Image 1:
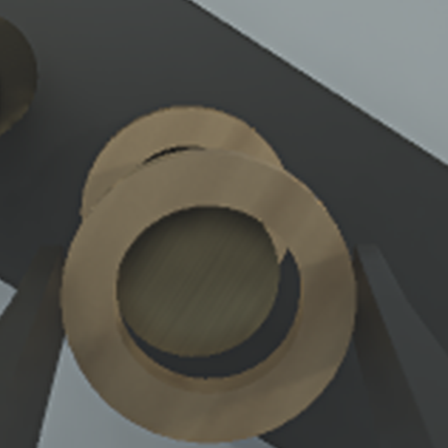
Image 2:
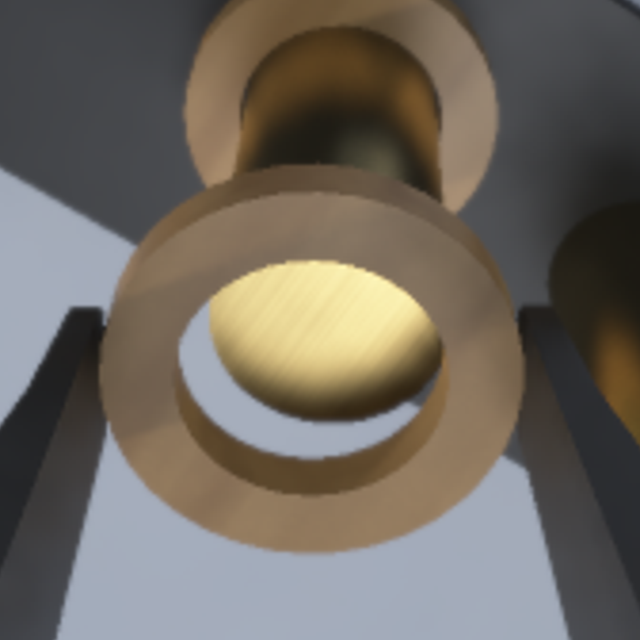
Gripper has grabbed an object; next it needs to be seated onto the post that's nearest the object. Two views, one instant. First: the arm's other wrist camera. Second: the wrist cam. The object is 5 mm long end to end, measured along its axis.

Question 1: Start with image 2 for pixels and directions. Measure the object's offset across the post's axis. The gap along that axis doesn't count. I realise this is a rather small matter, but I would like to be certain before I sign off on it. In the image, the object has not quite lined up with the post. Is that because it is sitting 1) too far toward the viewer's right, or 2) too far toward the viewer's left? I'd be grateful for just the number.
2
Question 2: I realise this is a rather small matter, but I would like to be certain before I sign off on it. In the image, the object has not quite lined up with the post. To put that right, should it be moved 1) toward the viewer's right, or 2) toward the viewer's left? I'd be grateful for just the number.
1
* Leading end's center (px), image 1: (208, 289)
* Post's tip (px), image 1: (195, 274)
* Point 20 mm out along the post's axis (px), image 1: (201, 323)
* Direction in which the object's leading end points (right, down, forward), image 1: [0.01, -0.08, 1.00]
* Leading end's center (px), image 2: (311, 347)
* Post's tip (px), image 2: (330, 322)
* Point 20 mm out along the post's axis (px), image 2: (322, 482)
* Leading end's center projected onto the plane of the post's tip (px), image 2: (313, 315)
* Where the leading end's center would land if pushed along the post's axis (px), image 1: (206, 279)
